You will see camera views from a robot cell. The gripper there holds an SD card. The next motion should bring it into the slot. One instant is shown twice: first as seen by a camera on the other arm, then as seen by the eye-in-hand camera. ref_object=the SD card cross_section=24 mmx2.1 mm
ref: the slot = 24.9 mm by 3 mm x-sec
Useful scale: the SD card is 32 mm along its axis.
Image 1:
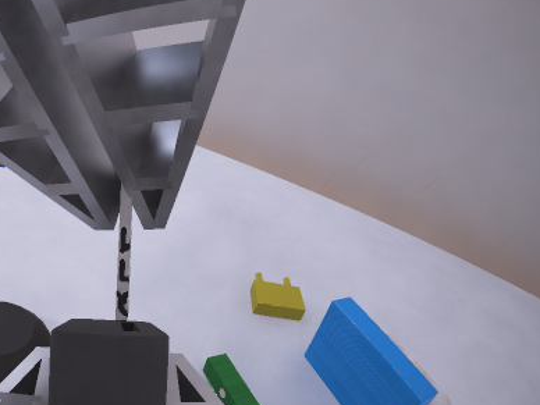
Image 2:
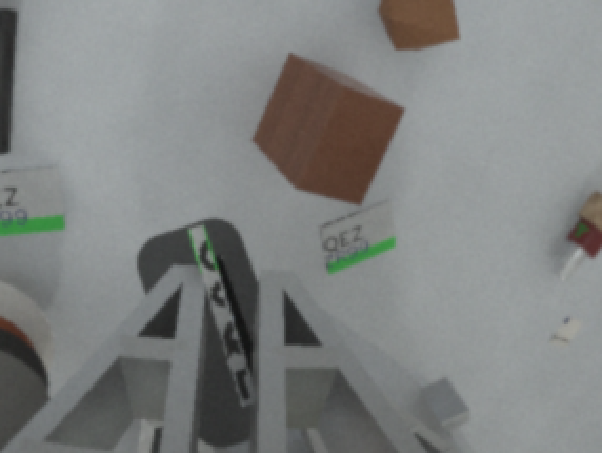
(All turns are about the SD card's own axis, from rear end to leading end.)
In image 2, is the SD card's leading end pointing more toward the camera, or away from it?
away
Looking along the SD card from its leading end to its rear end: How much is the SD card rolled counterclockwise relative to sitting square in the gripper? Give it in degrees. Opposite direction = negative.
-20
